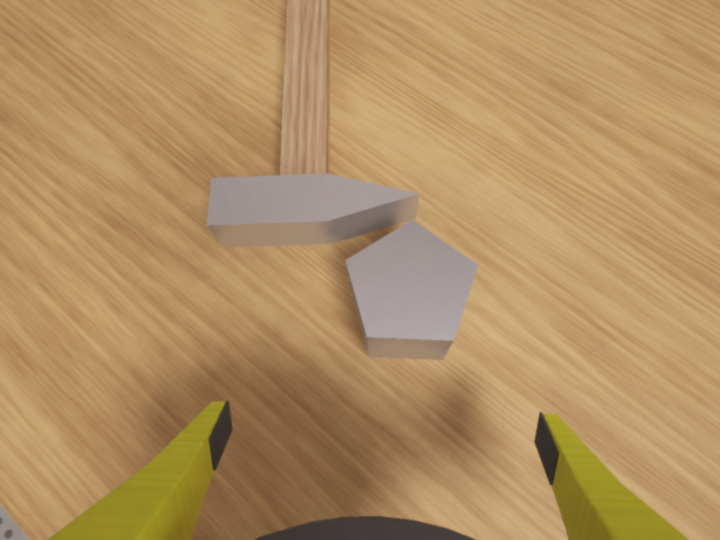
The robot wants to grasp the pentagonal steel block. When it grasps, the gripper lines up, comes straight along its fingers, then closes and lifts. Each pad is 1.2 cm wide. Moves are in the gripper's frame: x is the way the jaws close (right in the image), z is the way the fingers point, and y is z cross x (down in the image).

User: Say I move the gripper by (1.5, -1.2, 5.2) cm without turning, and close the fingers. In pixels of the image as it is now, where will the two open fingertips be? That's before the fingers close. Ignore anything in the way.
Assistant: (301, 309) and (545, 316)

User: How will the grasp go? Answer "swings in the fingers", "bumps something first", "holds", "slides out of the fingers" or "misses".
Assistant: holds

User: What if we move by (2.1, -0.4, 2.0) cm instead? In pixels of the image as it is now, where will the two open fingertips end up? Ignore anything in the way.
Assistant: (304, 371) and (584, 380)

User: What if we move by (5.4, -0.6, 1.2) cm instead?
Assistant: (396, 384) and (696, 395)

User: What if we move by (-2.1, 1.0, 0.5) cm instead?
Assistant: (179, 425) and (466, 436)

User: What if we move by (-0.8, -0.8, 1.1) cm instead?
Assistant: (213, 373) and (506, 383)

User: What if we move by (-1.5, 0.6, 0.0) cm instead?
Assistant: (187, 428) and (485, 440)

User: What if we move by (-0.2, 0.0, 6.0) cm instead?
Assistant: (266, 323) and (494, 330)

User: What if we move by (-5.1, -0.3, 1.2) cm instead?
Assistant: (96, 381) and (375, 391)

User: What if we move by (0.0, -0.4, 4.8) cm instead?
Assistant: (263, 328) and (506, 335)
